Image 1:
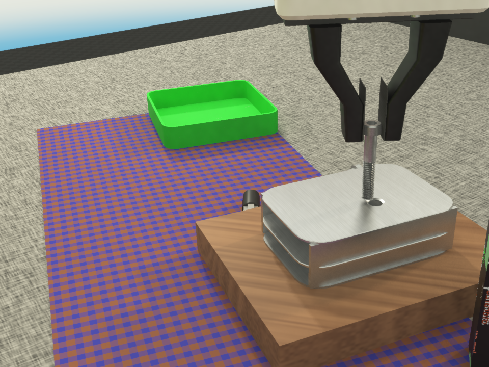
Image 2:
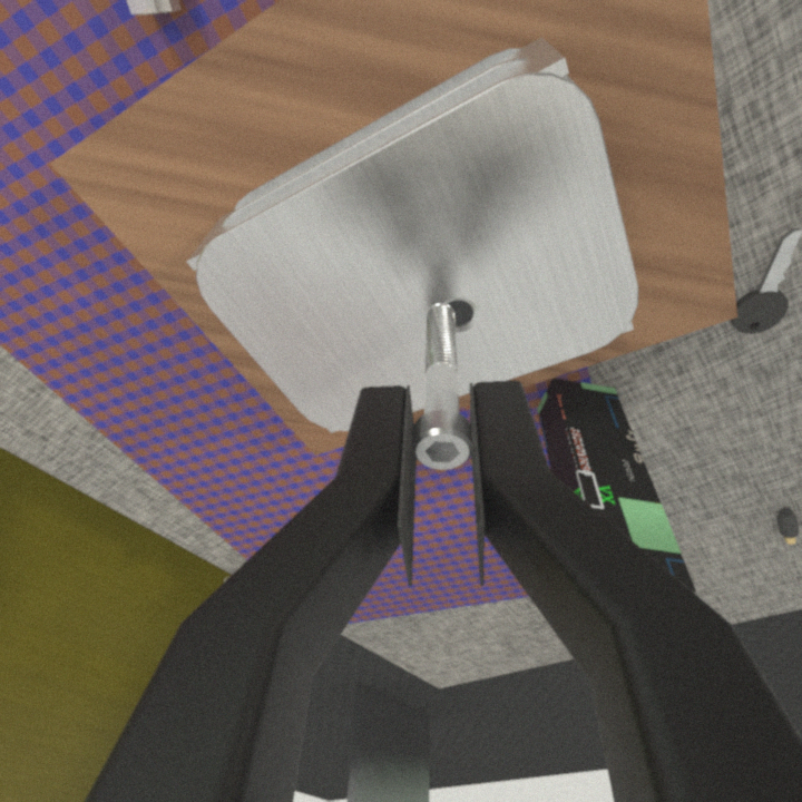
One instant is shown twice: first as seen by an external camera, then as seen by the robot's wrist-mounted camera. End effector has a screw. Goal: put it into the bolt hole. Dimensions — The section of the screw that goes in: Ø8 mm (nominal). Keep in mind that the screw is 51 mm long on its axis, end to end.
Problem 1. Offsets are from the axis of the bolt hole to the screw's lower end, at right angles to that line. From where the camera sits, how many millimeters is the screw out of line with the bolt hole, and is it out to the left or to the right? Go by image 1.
5.2 mm, to the left

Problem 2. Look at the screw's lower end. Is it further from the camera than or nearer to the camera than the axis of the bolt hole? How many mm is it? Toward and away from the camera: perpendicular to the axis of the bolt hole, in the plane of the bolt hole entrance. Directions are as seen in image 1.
further, 0.9 mm

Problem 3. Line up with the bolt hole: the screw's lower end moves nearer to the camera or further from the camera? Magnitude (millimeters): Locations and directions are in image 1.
nearer, 0.9 mm

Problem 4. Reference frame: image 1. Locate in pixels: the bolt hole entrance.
(375, 201)

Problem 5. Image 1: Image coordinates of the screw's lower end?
(367, 197)

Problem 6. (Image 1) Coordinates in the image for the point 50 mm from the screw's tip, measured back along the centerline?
(371, 125)

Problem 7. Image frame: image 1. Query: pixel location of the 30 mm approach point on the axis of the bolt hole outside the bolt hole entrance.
(378, 159)

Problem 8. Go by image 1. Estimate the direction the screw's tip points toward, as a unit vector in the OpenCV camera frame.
[0.04, 0.89, 0.45]

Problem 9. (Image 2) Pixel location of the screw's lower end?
(440, 314)

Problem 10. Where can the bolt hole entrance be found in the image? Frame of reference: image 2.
(458, 315)

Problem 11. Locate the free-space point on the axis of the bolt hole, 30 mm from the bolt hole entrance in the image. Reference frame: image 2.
(462, 383)

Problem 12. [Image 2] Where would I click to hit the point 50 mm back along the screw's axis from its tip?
(442, 447)

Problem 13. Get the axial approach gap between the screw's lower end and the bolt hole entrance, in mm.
2.2 mm

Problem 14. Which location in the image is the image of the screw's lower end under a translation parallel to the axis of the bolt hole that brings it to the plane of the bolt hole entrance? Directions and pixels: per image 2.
(440, 310)

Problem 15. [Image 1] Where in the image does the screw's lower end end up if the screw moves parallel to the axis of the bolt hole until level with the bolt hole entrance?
(367, 200)
